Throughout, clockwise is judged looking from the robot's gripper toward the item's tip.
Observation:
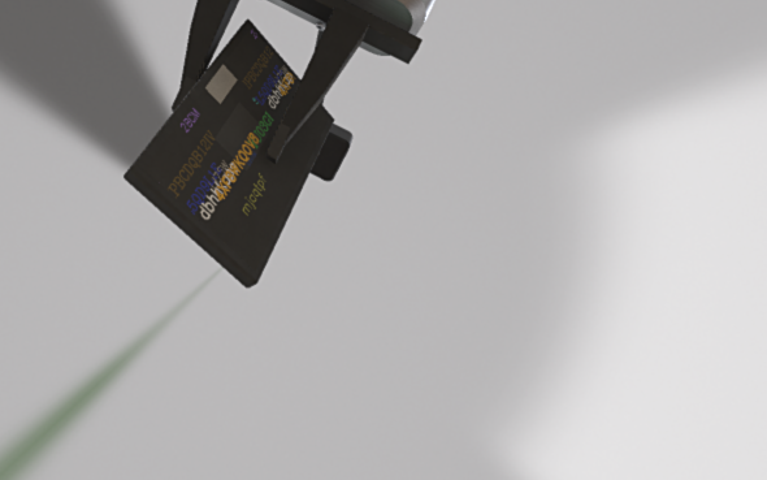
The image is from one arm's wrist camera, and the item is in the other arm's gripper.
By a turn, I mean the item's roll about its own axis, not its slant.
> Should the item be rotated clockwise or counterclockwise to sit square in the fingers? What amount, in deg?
25° clockwise
